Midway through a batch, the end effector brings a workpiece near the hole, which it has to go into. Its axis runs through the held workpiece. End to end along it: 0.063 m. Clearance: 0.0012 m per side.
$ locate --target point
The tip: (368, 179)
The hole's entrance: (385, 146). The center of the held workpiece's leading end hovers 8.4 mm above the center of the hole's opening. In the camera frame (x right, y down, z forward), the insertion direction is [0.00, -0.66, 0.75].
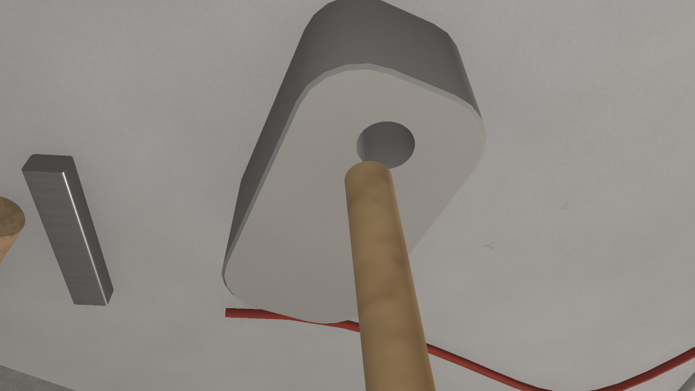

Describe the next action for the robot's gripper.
Swing the workpiece's tail end 3° left, pivoting on its tip. Move the workpiece 3 mm right. Then guide it straight in.
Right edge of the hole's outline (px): (414, 143)
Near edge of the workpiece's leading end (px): (366, 161)
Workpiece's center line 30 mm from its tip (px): (392, 339)
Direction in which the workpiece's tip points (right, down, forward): [-0.06, -0.66, 0.75]
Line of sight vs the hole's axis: 36°
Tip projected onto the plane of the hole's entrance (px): (366, 148)
